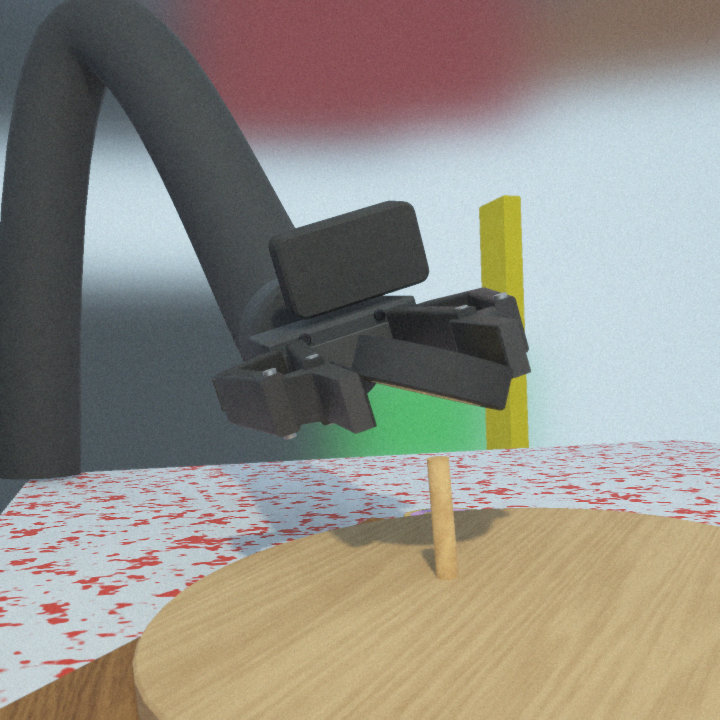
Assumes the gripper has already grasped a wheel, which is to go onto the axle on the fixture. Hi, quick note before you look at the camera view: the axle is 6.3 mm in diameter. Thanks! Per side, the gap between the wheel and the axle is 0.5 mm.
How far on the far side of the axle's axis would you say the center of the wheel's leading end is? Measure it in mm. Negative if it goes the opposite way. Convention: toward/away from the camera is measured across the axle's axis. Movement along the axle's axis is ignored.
+15.1
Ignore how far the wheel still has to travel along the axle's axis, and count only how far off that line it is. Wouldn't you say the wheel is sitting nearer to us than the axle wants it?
No
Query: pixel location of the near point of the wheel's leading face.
(429,392)
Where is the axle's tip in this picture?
(437,458)
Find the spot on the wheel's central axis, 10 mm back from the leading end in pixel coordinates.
(433,361)
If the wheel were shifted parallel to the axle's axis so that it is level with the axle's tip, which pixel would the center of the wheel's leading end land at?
(430,448)
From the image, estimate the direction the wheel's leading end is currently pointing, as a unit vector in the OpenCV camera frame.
[-0.22, 0.97, -0.04]
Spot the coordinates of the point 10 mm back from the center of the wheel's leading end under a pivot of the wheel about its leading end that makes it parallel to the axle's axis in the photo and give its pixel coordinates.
(423,360)
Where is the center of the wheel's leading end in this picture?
(426,393)
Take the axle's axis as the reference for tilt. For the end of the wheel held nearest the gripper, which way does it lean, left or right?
right
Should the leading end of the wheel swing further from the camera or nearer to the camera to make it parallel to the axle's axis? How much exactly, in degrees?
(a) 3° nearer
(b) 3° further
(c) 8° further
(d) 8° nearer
c
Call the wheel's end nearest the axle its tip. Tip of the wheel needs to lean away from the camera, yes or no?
Yes
